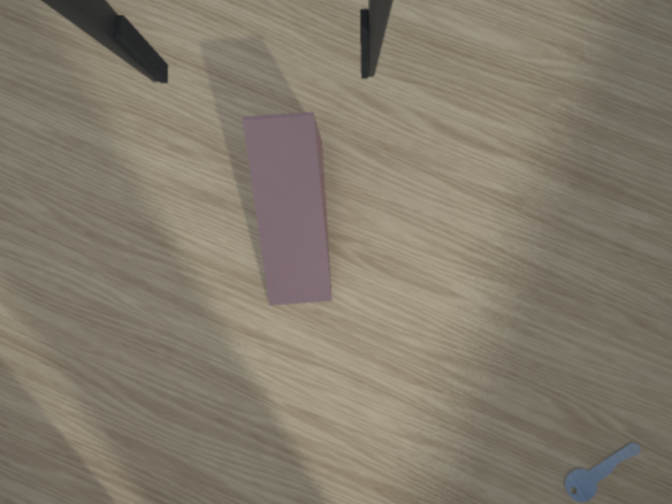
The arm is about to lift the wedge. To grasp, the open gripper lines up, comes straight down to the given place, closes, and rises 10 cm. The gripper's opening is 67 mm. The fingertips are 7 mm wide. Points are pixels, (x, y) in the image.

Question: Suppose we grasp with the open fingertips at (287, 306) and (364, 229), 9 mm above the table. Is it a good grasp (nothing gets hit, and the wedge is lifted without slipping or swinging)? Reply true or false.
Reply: false
